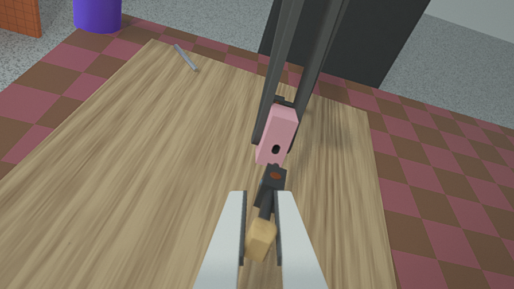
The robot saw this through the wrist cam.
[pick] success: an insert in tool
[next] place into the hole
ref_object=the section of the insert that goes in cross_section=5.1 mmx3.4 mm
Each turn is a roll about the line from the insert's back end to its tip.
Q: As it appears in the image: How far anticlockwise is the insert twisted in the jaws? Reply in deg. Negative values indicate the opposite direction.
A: -19.1
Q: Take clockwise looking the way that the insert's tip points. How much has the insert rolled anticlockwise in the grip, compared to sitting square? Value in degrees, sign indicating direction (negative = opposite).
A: -19.1
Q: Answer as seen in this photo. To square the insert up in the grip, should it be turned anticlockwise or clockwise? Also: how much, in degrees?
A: 19.1° anticlockwise
